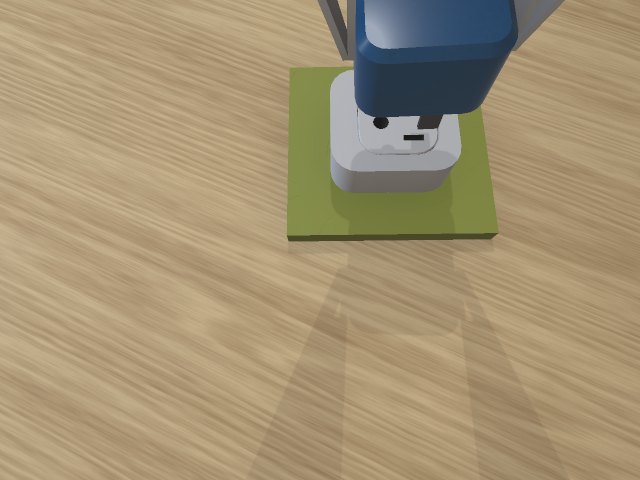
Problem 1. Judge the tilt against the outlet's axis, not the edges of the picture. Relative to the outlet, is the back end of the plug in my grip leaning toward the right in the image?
No
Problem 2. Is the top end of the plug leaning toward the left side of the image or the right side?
Left side
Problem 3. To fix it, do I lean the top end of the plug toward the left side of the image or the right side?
Right side
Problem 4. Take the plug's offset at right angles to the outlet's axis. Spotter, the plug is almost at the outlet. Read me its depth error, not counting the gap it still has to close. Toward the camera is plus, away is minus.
+2.9 mm
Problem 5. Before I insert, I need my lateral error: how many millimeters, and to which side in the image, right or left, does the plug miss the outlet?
2.6 mm, right
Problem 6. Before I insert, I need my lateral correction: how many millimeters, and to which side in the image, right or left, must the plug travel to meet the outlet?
2.6 mm, left
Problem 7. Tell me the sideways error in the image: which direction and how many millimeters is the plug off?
Right, 2.6 mm
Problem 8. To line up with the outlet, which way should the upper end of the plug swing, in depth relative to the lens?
Away from the lens
